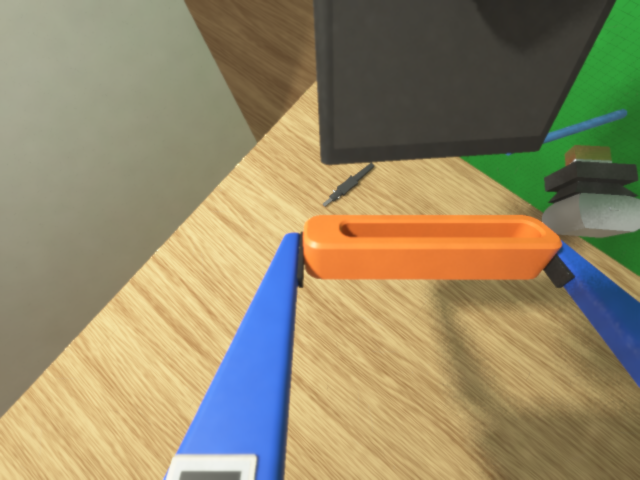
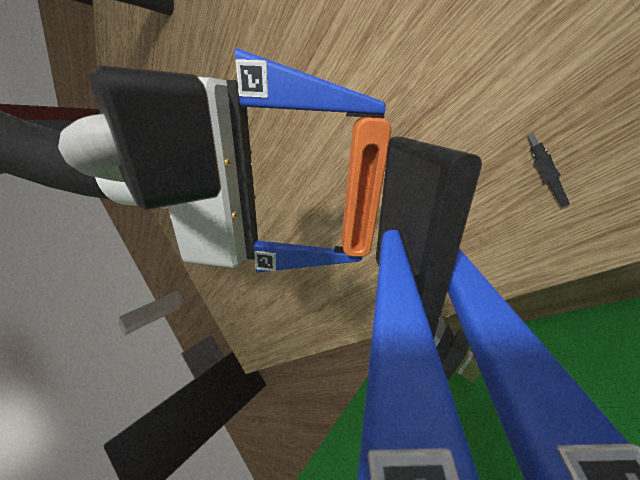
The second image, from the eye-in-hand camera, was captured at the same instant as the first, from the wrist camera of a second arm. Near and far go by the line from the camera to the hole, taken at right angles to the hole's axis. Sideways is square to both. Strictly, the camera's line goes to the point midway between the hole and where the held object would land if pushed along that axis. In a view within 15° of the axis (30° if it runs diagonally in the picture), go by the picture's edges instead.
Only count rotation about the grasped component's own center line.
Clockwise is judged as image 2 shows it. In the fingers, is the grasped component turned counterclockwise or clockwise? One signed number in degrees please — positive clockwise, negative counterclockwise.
0

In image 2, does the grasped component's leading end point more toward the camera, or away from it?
away
